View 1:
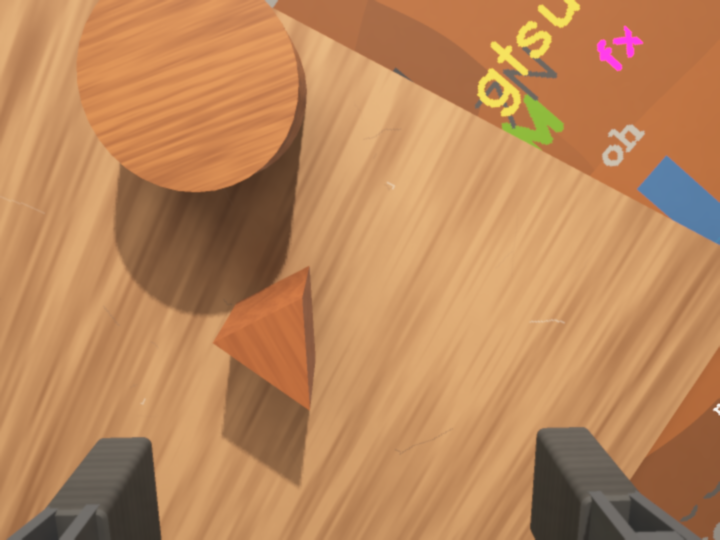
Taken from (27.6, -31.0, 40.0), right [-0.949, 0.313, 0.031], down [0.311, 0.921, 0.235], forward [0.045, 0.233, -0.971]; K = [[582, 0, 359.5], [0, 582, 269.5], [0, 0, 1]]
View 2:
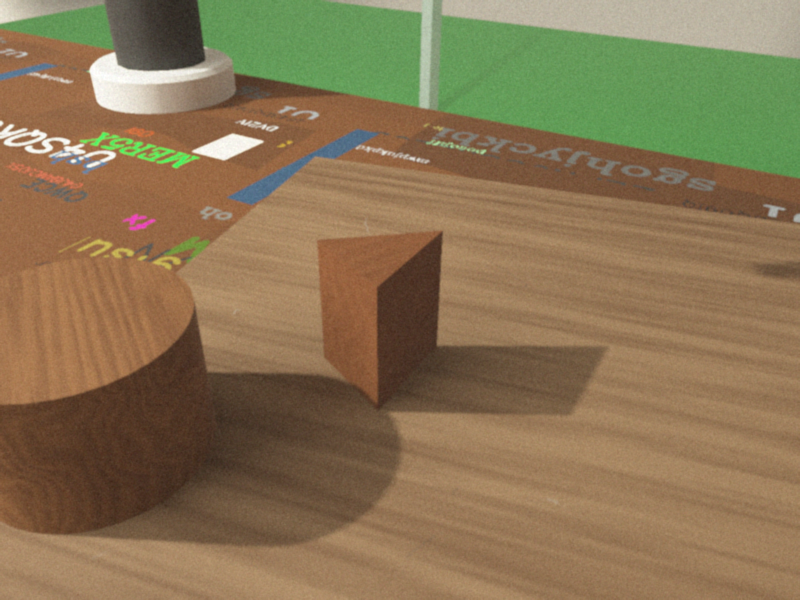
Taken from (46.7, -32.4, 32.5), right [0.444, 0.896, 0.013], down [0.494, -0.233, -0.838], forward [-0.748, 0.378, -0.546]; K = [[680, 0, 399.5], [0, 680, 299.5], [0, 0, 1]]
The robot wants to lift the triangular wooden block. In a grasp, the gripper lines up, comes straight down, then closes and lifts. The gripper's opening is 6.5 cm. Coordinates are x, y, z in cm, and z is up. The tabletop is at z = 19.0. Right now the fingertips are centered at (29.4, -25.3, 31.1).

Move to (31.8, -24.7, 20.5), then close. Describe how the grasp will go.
It's held firmly, and lifts cleanly.

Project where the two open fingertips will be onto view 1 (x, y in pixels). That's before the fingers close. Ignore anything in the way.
(193, 343) and (376, 340)

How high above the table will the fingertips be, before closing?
1.5 cm
